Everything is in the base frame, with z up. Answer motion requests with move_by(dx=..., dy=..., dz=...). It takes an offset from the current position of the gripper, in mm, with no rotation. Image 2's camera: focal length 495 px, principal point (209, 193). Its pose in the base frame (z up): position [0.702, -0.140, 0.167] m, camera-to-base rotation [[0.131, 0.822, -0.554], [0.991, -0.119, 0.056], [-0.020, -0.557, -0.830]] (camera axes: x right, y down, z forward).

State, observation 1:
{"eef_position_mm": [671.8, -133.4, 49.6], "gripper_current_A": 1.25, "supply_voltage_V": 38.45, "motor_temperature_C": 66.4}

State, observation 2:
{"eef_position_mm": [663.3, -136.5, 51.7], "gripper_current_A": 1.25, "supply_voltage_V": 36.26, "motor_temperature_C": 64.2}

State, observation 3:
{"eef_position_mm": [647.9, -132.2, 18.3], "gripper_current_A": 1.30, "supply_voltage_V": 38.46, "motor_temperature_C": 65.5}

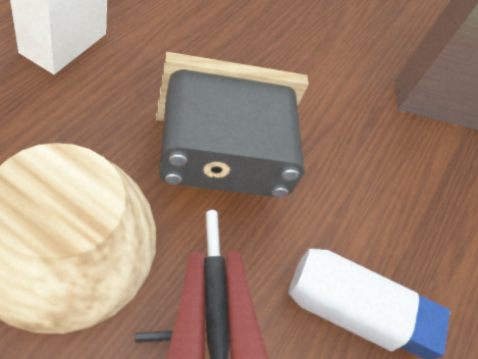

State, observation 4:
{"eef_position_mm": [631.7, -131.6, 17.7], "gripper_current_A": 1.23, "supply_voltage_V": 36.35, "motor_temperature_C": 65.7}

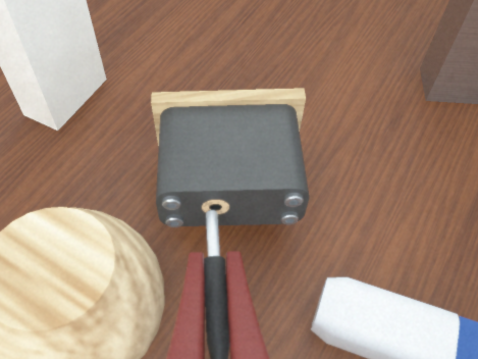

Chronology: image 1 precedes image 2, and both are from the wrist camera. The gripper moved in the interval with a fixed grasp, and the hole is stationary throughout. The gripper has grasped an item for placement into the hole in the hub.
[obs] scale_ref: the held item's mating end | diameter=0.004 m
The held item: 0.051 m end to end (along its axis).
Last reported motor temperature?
65.7 C
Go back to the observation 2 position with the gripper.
move_by(dx=31.6, dy=-4.9, dz=34.0)
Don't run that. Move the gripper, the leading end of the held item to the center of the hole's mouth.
move_by(dx=-1.1, dy=1.5, dz=1.0)
